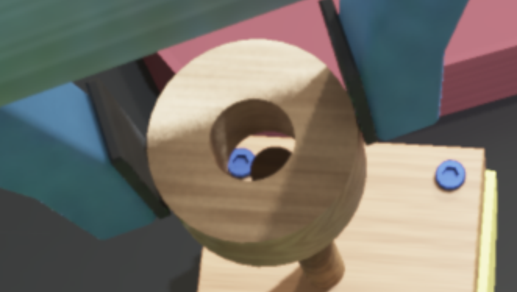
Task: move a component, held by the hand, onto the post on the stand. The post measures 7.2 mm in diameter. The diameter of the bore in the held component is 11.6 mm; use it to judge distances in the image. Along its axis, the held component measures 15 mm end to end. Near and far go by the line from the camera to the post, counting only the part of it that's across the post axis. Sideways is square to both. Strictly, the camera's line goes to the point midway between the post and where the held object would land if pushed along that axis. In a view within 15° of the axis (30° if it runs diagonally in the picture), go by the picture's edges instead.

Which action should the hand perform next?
It's lined up and straight, so slide it straight on.
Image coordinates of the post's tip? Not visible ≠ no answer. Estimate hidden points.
(274, 169)
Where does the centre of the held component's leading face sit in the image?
(268, 170)
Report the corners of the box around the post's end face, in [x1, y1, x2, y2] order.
[249, 145, 299, 194]
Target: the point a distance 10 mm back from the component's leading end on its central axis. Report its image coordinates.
(257, 149)
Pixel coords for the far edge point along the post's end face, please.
(263, 148)
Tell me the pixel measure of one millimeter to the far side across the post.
6.7
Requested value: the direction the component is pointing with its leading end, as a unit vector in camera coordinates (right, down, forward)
[0.09, 0.26, 0.96]
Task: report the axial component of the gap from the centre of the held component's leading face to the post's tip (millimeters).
0.2
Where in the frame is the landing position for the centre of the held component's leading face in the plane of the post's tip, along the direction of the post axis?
(268, 171)
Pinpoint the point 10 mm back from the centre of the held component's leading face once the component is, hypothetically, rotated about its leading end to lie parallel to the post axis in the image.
(257, 149)
